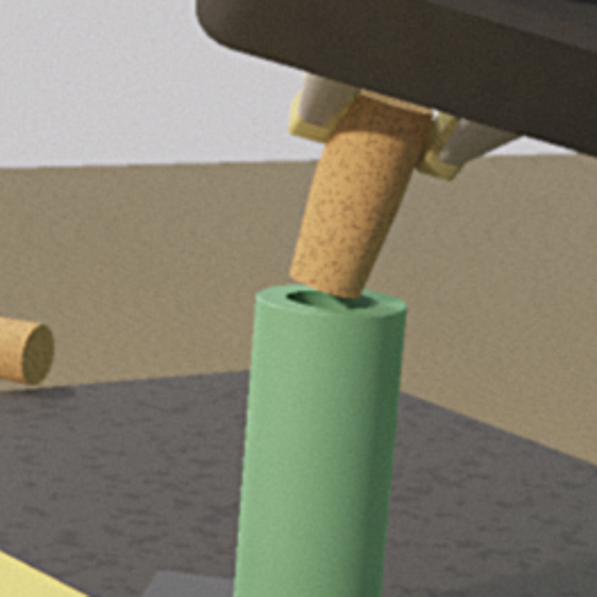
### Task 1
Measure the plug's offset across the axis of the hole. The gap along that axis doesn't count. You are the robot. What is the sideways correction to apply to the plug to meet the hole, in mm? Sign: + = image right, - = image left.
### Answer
+2 mm

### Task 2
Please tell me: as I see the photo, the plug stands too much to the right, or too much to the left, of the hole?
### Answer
Too much to the left

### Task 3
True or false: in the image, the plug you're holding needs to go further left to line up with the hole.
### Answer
False

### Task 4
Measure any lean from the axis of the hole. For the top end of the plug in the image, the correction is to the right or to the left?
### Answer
left
